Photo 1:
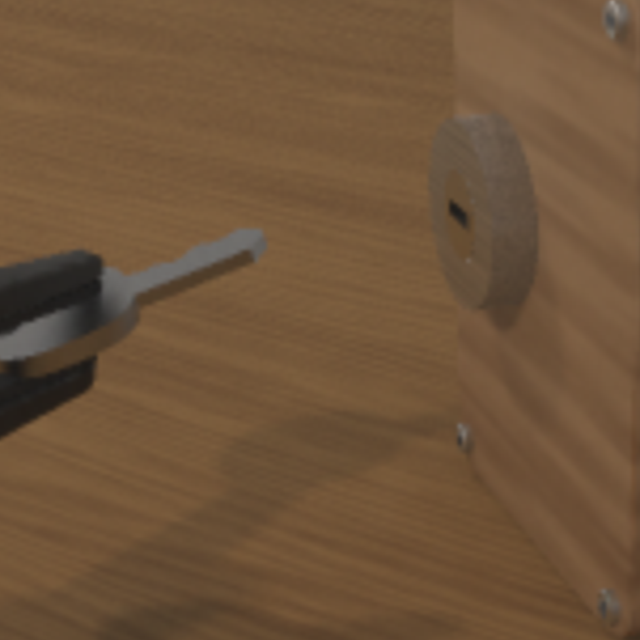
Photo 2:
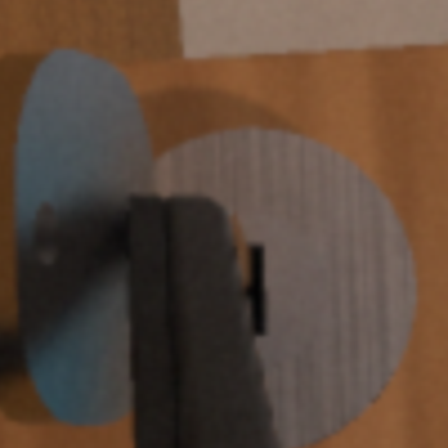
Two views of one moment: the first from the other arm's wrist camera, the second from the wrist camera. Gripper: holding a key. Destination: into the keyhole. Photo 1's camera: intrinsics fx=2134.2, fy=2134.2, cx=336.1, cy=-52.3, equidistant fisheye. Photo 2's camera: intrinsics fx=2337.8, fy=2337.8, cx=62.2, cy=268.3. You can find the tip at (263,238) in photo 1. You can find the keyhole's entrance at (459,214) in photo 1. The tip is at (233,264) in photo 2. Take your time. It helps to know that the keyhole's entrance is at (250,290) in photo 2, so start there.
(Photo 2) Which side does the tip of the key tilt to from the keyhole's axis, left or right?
right
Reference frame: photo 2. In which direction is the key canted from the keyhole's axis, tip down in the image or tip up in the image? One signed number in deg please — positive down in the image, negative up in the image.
-1
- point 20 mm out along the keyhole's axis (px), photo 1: (335,229)
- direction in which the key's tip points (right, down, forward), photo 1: [0.91, -0.35, 0.21]
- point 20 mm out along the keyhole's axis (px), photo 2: (241,274)
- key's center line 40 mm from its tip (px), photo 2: (27,234)
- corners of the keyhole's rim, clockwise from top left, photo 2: (234,245), (263,243), (267,336), (238,337)
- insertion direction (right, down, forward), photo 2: [0.12, 0.08, 0.99]
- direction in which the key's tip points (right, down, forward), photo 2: [0.39, 0.05, 0.92]
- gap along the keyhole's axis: 31.3 mm
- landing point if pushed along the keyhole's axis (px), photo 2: (250,290)
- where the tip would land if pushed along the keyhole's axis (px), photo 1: (459,215)
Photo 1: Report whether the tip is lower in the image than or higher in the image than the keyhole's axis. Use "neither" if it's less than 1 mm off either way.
neither
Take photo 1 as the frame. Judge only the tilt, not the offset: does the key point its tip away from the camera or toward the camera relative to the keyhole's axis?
toward
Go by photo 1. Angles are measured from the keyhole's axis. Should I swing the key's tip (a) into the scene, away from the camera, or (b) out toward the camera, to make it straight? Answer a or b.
a
